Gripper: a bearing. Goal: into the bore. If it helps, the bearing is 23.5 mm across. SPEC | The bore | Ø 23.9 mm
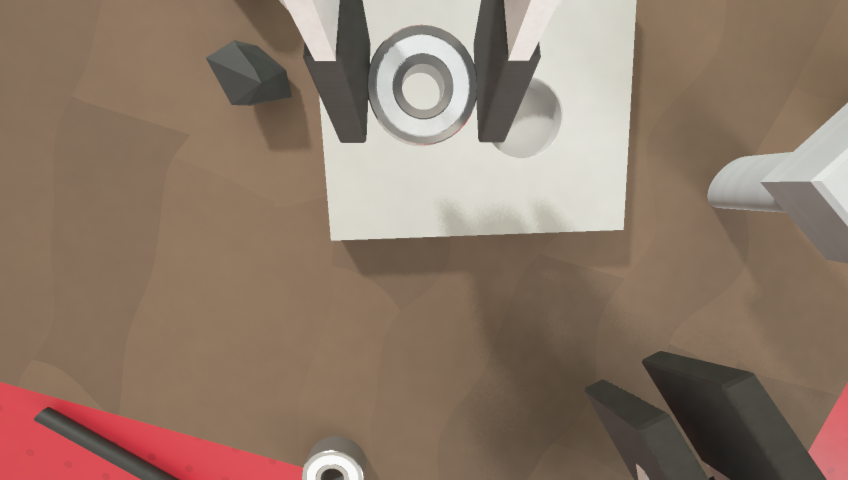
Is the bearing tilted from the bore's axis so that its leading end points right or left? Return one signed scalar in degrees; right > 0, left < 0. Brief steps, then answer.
Leading end at (420, 93)
10 mm back along its center line: (424, 84)
If it were straight, that would be at (420, 80)
The difference has a component of 4.1 px right
At about 4.96 px/mm, that's 4.1 / 4.96 = 0.8 mm
Its back end leans asin(0.8 / 10) = 5° that way, so its leading end points left
Final answer: -5

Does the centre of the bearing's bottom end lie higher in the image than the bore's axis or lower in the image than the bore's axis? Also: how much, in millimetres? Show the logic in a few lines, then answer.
Leading end at (420, 93), bore at (523, 118)
Gap along the axis ≈ 27.3 mm
Pushed straight in, it lands at (421, 117)
Its miss has a component of 0.8 px up in the image
Scale that way ≈ 3.36 px/mm
Offset = 0.8 / 3.36 = 0.2 mm
Final answer: 0.2 mm higher

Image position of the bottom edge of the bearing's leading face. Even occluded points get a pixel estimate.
(420, 146)

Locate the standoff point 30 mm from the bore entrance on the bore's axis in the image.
(563, 91)

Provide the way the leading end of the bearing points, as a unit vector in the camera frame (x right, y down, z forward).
[-0.09, -0.23, 0.97]

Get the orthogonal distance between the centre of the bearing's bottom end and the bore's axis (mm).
31.9
